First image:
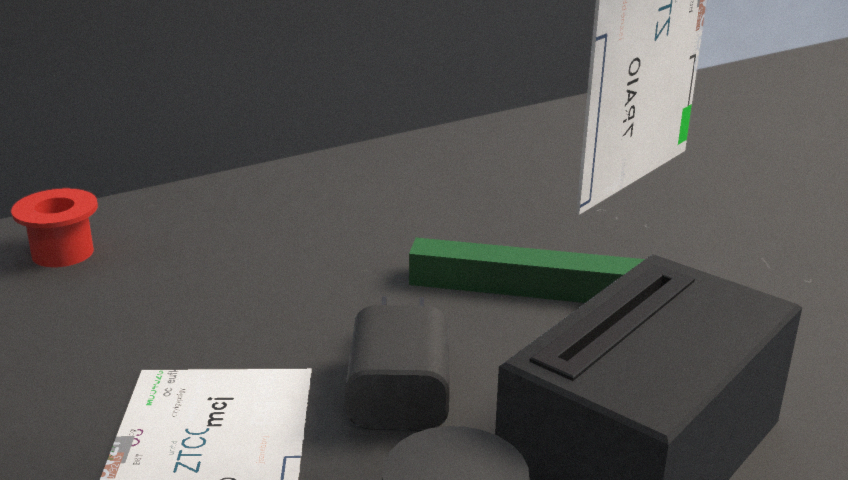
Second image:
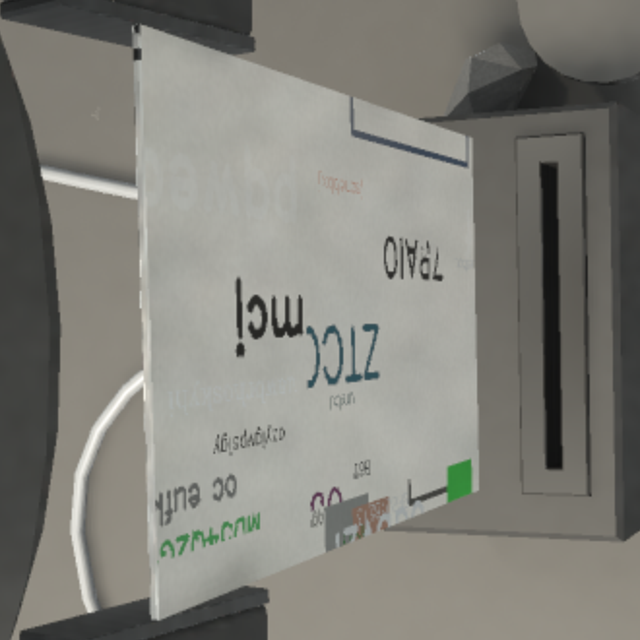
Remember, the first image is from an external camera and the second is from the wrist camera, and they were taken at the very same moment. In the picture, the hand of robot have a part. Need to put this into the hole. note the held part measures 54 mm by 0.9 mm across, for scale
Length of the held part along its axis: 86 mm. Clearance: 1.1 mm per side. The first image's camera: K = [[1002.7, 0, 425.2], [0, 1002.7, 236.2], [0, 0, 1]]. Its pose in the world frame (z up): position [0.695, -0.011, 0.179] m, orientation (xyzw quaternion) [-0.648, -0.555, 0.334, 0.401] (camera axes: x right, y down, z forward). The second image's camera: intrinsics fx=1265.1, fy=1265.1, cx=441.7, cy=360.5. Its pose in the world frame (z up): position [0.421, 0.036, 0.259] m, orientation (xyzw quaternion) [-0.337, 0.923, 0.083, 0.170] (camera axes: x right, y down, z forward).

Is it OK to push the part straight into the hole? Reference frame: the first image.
Yes. It's lined up and straight, so slide it straight in.
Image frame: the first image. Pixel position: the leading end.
(634, 180)
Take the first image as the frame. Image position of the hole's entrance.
(618, 314)
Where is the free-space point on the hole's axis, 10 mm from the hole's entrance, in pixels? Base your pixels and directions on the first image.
(621, 282)
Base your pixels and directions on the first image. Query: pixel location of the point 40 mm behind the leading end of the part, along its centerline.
(653, 25)
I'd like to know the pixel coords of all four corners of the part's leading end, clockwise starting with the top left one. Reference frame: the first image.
(579, 212), (679, 152), (682, 152), (582, 213)
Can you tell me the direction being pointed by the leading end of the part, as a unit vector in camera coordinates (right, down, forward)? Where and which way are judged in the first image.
[-0.02, 0.89, 0.45]
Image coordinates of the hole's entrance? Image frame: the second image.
(551, 315)
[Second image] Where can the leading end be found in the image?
(473, 314)
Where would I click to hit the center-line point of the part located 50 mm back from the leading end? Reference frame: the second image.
(325, 319)
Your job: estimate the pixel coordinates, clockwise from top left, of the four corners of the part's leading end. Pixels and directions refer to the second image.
(467, 147), (472, 147), (479, 480), (474, 480)
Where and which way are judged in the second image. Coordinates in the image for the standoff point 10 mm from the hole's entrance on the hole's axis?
(534, 316)
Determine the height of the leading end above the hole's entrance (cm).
4.03 cm
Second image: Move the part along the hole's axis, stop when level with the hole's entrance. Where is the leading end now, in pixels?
(549, 313)
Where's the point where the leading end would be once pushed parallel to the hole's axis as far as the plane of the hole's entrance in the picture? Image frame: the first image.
(618, 315)
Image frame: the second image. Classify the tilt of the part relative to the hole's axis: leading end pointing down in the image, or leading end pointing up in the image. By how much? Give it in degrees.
0°
